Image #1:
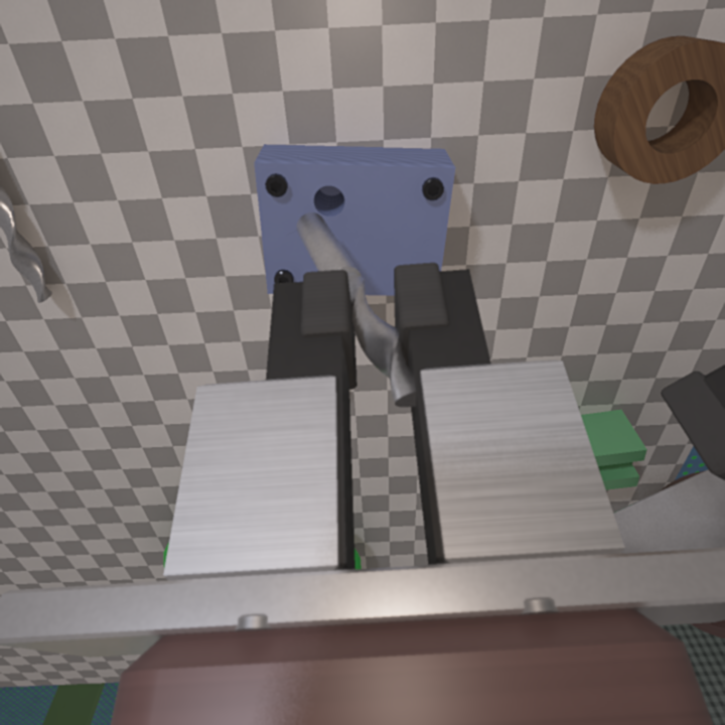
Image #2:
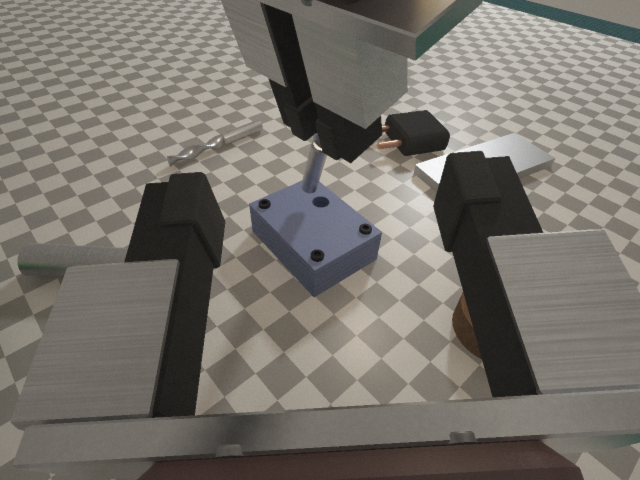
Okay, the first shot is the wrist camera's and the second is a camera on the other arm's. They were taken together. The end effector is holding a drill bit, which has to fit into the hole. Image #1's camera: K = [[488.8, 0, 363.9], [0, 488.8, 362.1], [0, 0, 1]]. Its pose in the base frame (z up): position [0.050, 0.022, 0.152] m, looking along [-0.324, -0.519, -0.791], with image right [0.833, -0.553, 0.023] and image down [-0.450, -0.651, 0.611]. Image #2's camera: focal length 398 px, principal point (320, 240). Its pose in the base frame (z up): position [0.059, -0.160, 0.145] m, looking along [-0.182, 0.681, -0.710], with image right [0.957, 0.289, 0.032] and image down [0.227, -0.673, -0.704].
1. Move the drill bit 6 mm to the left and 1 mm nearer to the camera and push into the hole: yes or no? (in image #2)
No. That move goes the wrong way. Tilt the drill bit's tail end 9.2° to the left and 16.3° further from the camera, pivoting on its leading end. Shift the drill bit 6 mm to the right and 1 mm nearer to the camera. Then guide it straight in.
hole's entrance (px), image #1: (329, 201)
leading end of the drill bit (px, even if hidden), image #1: (310, 225)
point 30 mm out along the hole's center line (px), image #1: (324, 248)
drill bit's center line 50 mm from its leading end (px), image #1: (376, 333)
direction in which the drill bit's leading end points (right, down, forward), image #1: [-0.34, -0.62, 0.71]
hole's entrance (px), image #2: (320, 201)
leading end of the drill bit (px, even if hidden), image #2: (308, 187)
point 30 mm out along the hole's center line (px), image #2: (323, 149)
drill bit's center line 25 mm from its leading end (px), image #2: (318, 153)
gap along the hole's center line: 8 mm
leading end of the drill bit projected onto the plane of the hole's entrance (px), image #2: (308, 199)
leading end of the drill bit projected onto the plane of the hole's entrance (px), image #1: (311, 214)
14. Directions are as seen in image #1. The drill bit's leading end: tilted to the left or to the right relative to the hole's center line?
left
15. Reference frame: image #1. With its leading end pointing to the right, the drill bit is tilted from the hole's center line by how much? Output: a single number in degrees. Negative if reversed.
-18.6
